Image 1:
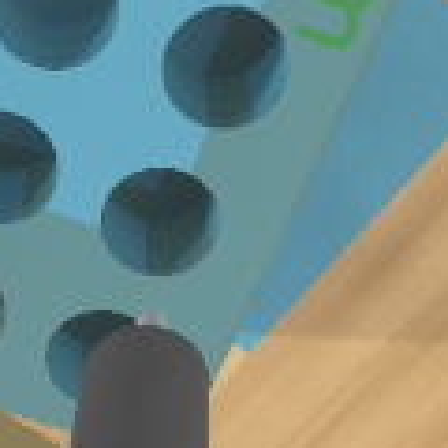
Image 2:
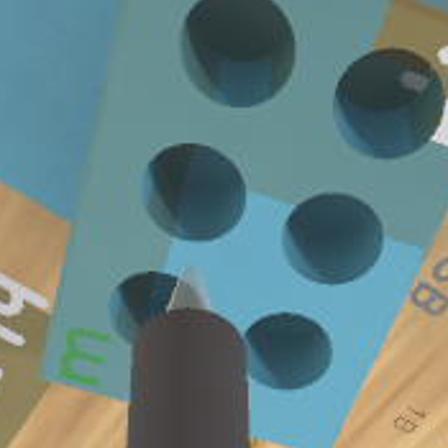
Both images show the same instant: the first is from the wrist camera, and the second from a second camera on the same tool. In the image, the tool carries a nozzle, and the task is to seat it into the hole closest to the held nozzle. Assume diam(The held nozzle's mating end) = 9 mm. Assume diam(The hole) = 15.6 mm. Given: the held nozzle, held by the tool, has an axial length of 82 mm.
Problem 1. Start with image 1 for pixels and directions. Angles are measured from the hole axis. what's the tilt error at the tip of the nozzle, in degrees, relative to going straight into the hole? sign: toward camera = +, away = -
-5°
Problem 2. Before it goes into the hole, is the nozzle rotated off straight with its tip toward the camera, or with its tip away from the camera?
It's rotated with its tip away from the camera.
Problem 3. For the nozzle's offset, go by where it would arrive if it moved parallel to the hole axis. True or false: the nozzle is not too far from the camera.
False
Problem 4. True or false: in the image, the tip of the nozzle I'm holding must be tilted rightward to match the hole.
False
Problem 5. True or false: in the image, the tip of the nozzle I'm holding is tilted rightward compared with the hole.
True
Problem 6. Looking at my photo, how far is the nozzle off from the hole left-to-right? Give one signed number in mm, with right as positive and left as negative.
-1 mm
